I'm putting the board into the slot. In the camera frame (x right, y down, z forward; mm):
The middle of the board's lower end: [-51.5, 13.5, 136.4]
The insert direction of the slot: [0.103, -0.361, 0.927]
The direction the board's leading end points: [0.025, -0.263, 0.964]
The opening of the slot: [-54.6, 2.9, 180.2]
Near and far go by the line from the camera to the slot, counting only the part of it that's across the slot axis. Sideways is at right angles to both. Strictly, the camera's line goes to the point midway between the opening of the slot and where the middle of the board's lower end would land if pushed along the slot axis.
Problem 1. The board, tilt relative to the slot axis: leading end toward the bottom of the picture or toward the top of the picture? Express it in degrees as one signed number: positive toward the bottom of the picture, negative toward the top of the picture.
1.2
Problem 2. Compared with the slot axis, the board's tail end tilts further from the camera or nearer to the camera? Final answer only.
nearer
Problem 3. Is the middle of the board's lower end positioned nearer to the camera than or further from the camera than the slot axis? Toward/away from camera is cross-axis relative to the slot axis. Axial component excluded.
nearer
